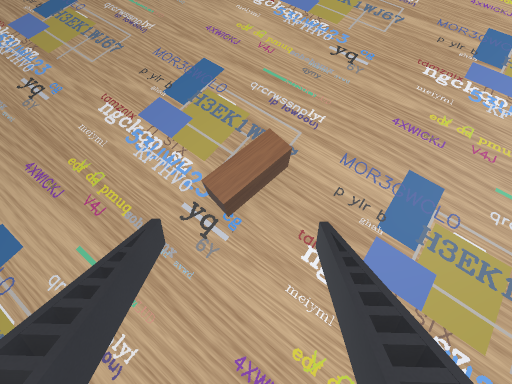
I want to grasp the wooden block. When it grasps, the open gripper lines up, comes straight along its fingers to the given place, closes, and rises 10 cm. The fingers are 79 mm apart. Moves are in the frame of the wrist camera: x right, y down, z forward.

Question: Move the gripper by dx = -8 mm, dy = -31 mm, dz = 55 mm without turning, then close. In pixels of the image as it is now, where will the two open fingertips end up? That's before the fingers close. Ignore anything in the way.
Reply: [181, 177] and [287, 178]

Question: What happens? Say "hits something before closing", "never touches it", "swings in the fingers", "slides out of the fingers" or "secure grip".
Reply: secure grip

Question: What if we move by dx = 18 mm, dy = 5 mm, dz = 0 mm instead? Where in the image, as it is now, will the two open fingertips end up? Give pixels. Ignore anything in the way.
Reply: [197, 240] and [351, 243]

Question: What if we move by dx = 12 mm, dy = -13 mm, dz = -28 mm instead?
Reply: [164, 210] and [367, 214]

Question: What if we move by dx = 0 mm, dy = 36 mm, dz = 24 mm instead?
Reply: [178, 282] and [306, 285]

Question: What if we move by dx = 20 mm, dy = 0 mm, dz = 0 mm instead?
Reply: [201, 231] and [356, 234]

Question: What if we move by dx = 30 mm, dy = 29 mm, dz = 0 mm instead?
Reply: [221, 287] and [376, 291]

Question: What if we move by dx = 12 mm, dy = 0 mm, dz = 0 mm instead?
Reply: [186, 231] and [341, 234]

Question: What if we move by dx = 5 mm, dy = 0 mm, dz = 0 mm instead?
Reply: [172, 231] and [327, 234]
